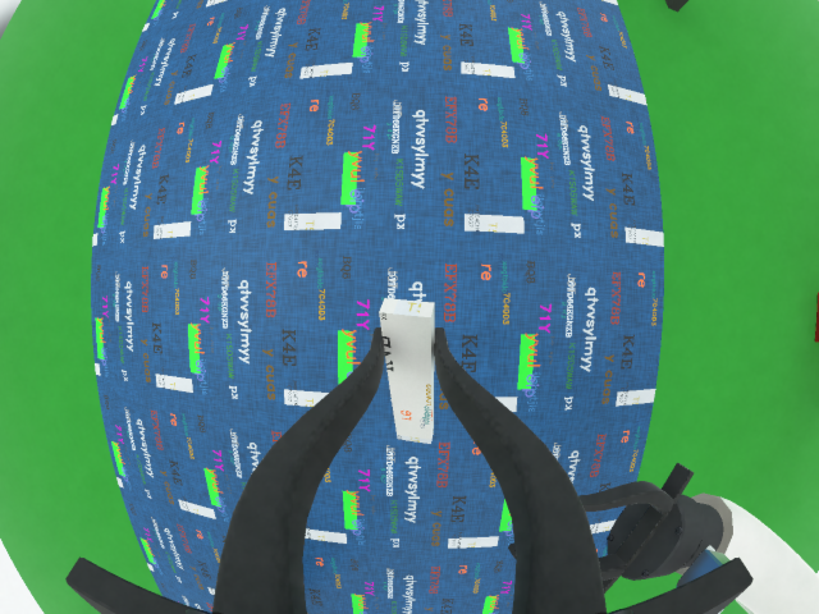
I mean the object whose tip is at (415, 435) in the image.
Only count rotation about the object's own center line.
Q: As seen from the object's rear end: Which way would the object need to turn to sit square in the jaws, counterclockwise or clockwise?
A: Counterclockwise
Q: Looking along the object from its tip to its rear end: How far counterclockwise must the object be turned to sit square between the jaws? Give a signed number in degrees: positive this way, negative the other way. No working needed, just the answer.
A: -11.5
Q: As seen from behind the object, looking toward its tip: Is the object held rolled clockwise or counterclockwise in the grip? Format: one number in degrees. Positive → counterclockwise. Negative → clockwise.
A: -11.5
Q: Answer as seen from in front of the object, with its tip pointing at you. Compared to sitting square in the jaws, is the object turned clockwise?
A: No
